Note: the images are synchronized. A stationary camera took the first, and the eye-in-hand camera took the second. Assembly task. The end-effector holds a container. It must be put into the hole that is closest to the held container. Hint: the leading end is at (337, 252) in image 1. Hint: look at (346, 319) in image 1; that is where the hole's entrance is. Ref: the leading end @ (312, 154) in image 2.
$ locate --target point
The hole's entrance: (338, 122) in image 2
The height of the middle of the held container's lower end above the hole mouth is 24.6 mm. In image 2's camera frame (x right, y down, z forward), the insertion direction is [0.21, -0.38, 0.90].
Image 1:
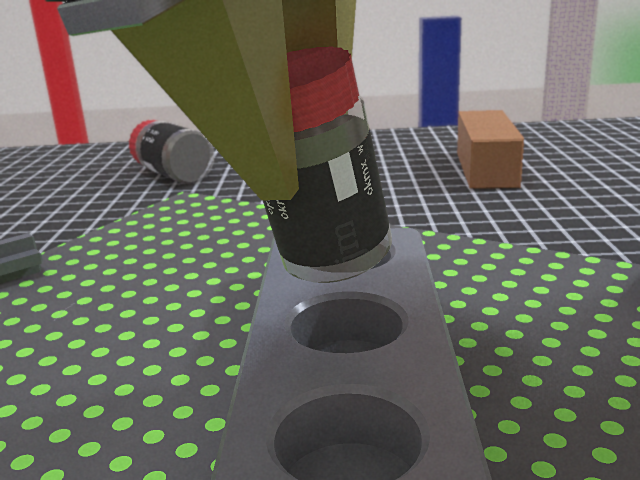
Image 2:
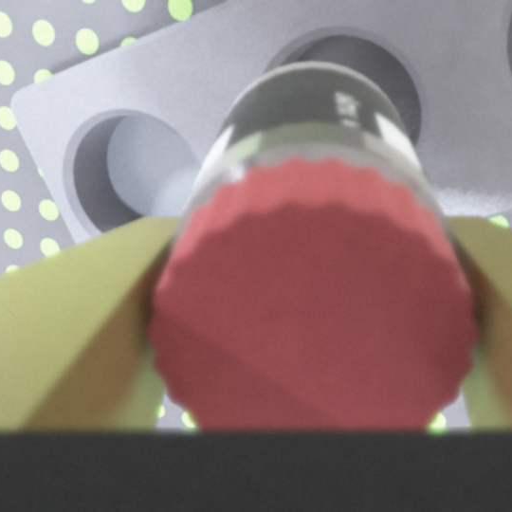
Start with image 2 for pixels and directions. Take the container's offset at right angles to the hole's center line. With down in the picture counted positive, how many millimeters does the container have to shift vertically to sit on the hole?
-2.4 mm
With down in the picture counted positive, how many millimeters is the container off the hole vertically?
2.4 mm
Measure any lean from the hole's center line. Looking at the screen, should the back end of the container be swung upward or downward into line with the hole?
upward
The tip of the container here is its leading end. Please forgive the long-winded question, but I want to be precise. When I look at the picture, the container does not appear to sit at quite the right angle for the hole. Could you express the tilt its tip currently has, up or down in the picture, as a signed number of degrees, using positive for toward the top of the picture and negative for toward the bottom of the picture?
+6°
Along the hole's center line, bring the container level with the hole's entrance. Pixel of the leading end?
(334, 131)
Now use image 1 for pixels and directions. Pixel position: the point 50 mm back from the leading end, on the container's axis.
(301, 113)
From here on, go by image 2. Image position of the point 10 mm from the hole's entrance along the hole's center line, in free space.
(330, 129)
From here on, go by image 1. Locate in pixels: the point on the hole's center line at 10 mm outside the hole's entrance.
(345, 293)
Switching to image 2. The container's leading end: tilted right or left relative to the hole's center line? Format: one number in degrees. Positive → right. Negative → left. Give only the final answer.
-12
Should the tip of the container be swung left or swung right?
It should be swung right.
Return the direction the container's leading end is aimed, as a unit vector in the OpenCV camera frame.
[0.00, -0.48, 0.88]
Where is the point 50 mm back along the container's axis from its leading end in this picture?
(313, 284)
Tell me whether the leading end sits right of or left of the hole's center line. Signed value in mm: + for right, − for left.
-0.9
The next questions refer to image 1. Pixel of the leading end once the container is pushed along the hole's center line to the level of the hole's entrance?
(340, 317)
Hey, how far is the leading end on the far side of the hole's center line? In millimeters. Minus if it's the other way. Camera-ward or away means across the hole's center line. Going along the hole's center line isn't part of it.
+1.7
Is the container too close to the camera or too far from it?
Too far
